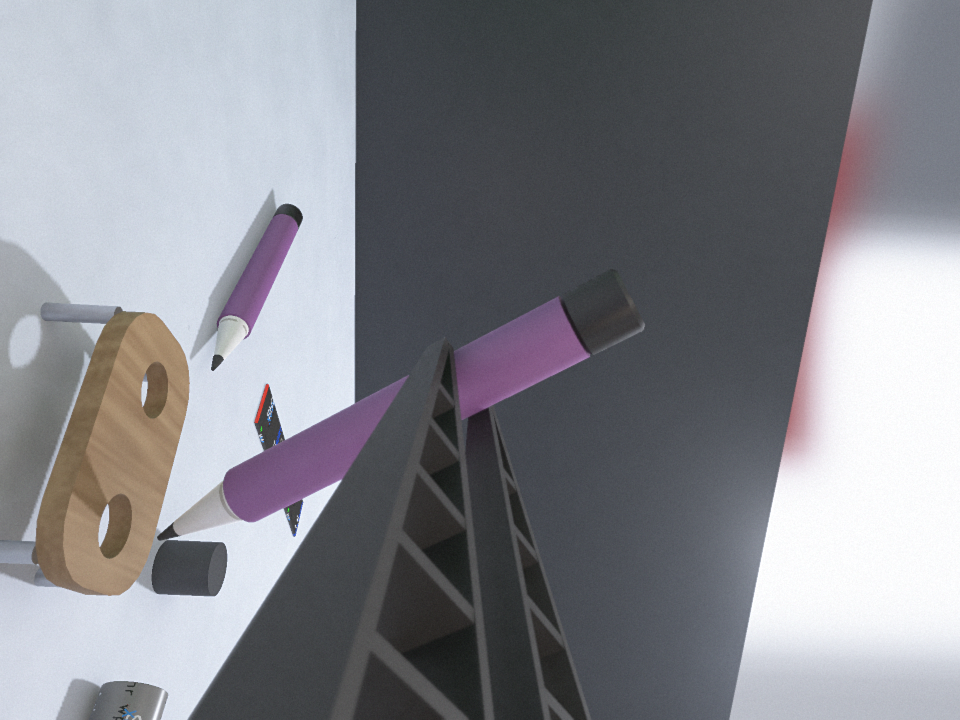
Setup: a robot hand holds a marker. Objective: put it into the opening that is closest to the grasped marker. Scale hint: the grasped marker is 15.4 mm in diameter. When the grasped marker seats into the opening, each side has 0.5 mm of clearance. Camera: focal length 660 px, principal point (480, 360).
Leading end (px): (159, 538)
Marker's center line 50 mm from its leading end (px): (306, 462)
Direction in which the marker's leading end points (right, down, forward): [-0.86, 0.45, 0.24]
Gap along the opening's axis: 0.0082 m
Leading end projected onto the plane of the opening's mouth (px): (128, 536)
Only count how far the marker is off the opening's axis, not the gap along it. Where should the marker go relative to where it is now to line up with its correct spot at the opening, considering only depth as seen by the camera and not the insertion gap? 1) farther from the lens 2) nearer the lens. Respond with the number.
2
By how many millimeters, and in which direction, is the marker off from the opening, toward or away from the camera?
8.0 mm away from the camera
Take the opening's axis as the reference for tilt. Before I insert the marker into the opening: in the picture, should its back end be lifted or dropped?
Dropped
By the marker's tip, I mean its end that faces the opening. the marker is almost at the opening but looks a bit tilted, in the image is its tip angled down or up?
its tip is angled down.
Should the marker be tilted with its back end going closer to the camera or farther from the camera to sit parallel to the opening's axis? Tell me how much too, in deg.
Farther, 25 degrees
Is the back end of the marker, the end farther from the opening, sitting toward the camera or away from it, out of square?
Toward the camera
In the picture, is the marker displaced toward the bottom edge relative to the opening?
Yes
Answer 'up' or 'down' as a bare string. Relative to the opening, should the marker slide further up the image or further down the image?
up
